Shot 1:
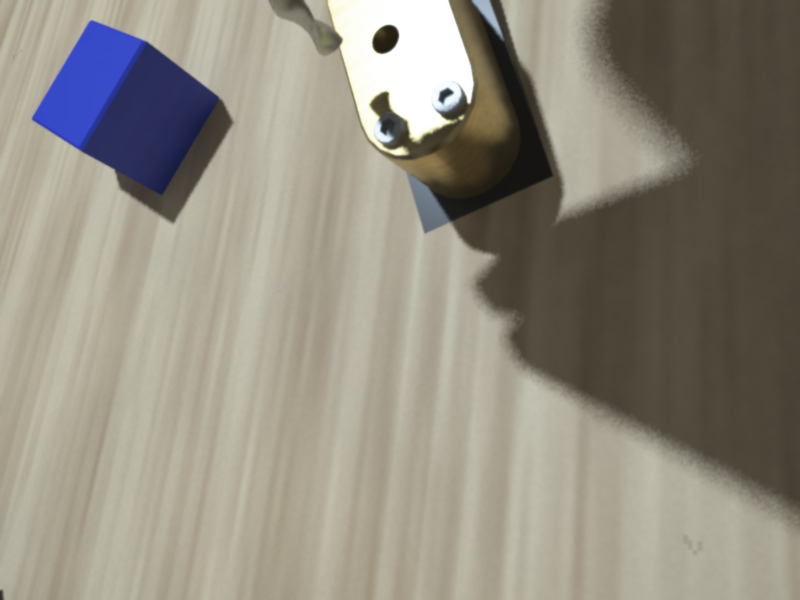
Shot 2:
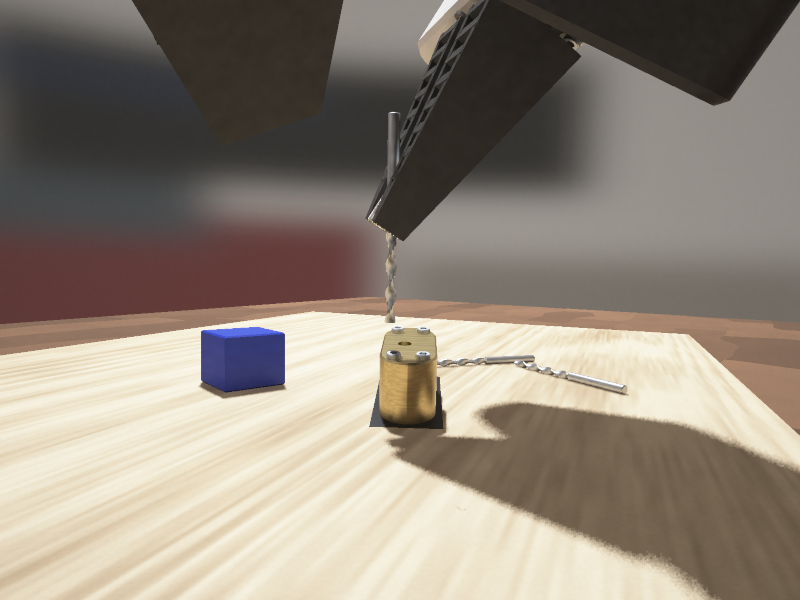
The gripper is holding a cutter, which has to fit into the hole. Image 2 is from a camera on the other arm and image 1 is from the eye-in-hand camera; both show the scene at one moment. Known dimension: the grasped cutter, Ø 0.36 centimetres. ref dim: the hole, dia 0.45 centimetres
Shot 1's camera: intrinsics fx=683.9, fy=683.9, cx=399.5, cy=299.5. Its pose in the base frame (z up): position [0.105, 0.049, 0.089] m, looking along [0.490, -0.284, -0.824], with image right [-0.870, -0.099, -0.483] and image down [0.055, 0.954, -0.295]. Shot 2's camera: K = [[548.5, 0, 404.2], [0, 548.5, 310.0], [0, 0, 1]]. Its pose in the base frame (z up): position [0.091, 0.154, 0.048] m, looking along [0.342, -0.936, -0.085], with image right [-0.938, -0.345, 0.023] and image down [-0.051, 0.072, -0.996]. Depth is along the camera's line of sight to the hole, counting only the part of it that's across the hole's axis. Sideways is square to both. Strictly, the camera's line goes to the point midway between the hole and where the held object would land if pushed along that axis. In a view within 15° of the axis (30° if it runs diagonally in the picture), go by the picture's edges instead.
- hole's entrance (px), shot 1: (385, 39)
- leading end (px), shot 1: (332, 46)
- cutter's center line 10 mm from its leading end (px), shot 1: (286, 3)
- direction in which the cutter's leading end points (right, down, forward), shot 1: [0.45, 0.18, 0.87]
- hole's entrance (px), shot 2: (404, 343)
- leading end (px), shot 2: (390, 322)
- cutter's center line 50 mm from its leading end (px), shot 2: (393, 158)
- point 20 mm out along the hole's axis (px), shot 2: (405, 283)
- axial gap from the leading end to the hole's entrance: 7.8 mm
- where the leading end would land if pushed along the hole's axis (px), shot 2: (389, 346)
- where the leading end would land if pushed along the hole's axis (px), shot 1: (362, 73)

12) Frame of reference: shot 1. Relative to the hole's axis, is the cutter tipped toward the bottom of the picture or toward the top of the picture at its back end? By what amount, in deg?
up, 1 deg

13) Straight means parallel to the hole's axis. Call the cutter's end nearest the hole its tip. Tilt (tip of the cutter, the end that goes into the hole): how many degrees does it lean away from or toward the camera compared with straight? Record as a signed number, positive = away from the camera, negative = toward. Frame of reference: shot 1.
-2°
